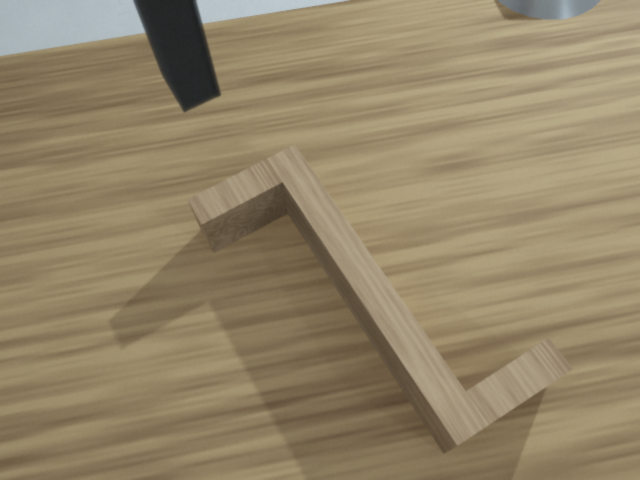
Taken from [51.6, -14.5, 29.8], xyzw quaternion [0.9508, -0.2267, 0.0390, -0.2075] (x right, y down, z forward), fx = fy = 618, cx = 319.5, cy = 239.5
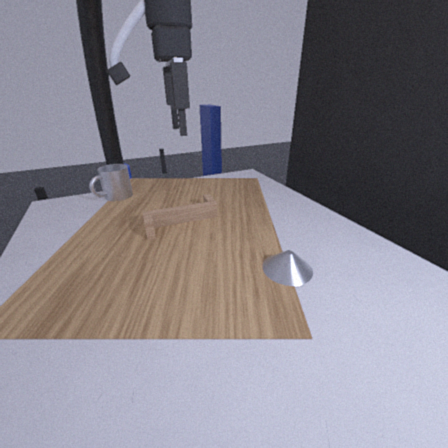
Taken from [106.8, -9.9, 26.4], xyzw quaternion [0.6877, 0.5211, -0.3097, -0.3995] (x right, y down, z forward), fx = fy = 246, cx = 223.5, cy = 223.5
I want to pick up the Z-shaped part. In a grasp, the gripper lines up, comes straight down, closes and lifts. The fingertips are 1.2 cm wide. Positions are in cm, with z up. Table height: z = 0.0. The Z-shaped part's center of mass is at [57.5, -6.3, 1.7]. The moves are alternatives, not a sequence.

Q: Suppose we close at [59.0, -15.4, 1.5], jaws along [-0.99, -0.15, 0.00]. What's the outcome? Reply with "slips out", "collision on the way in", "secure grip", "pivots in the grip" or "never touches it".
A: never touches it

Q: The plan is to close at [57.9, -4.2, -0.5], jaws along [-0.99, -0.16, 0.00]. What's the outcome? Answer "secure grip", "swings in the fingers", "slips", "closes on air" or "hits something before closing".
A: hits something before closing

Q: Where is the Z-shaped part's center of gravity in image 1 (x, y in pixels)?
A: [365, 291]

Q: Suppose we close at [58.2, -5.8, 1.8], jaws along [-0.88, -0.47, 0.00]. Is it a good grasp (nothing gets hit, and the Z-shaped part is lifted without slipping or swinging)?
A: Yes.

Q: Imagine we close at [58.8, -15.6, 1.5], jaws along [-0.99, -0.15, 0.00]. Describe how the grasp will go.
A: The fingers miss it, and close on air.

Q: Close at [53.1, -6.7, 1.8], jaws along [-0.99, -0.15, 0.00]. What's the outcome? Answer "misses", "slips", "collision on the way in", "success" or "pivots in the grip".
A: collision on the way in

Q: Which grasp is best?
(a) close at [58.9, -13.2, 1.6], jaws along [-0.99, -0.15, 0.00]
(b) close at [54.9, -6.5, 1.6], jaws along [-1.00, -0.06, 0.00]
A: (b)
